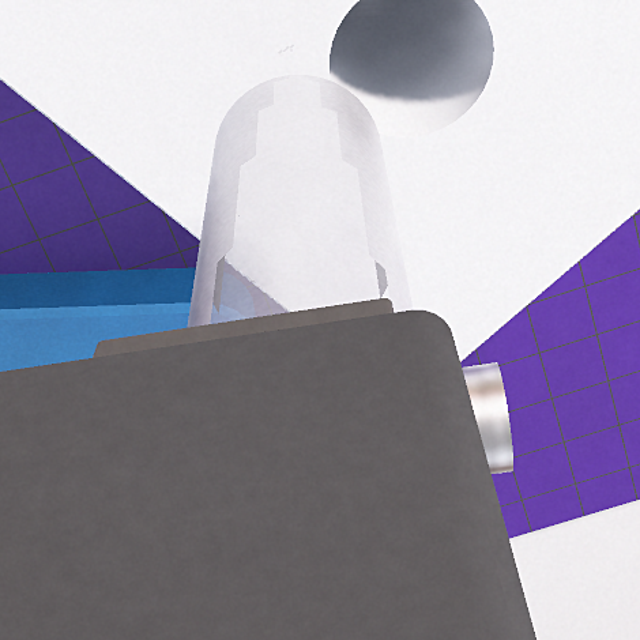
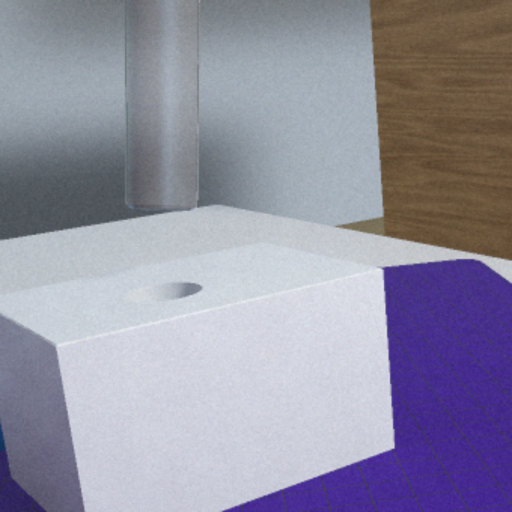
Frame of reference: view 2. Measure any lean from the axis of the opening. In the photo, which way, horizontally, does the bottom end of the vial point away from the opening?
Left

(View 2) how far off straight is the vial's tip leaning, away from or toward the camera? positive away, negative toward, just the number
-2°

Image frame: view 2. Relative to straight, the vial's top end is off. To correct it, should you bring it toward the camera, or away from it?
toward

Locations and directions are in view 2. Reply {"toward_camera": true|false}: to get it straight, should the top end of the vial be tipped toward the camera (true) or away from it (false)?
{"toward_camera": true}

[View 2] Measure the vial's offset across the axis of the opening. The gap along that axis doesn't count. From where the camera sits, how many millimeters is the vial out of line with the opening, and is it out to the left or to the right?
3 mm, to the right

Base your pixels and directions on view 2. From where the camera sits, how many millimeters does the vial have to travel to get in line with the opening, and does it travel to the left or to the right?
3 mm, to the left

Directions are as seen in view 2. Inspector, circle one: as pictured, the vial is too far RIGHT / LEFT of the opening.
Right

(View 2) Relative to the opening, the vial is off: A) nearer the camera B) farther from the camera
B

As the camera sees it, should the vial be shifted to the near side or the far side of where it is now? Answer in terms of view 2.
the near side

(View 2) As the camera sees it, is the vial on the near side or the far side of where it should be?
the far side
